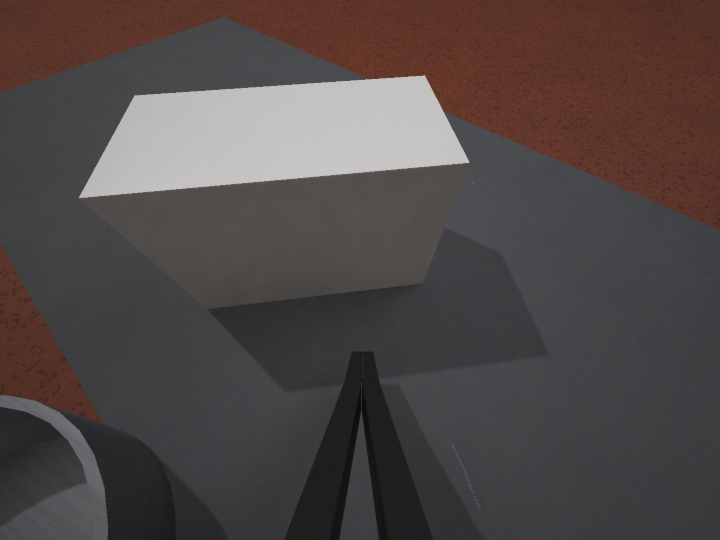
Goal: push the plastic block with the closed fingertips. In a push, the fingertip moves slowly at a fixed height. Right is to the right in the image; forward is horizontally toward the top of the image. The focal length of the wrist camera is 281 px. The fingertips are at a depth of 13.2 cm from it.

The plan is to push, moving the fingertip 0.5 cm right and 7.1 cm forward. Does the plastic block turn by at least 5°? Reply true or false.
true

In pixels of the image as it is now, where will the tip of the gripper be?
(369, 242)

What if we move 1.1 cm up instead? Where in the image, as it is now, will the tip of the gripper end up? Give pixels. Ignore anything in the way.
(362, 358)

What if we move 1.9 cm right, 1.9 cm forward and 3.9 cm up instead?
(412, 289)

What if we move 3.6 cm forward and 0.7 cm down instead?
(361, 301)

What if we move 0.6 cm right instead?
(376, 364)

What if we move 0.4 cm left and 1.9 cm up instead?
(353, 353)

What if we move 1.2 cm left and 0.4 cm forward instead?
(337, 354)
